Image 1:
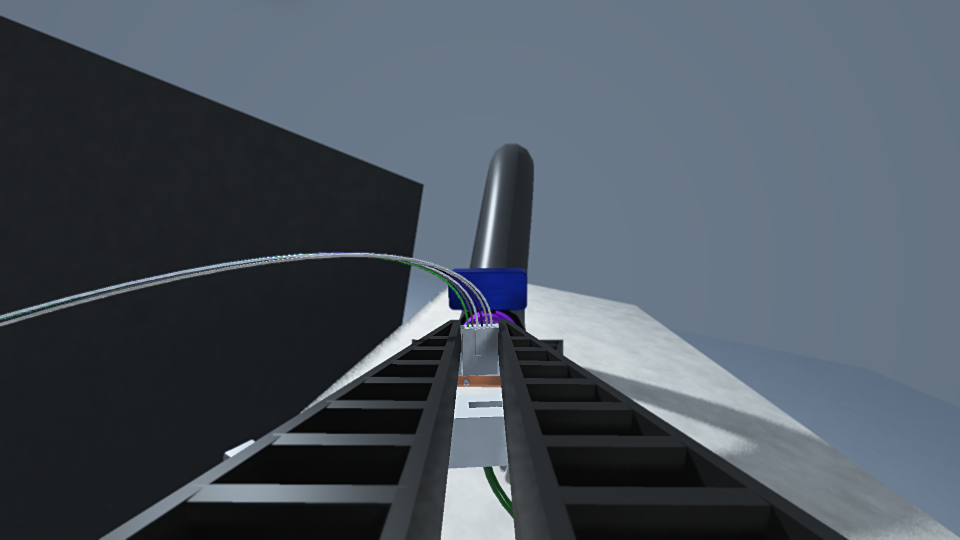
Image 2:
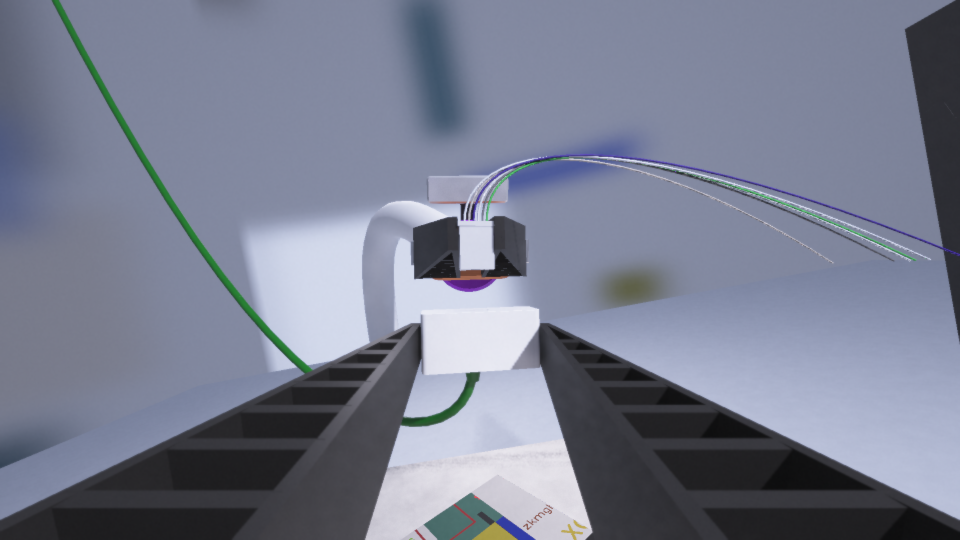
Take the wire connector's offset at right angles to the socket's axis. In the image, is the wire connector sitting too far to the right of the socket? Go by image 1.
No
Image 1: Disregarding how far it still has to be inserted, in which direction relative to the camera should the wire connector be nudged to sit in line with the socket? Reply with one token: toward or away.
away
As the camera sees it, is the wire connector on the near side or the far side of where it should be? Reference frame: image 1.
the near side
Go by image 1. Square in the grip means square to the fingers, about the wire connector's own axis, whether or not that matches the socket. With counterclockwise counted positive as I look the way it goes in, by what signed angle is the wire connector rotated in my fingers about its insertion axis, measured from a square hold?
8°
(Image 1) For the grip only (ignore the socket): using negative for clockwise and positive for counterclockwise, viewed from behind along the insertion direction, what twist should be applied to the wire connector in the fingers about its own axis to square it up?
-8°
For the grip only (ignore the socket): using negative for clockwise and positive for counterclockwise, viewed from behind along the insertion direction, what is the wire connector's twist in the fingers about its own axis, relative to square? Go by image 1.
8°
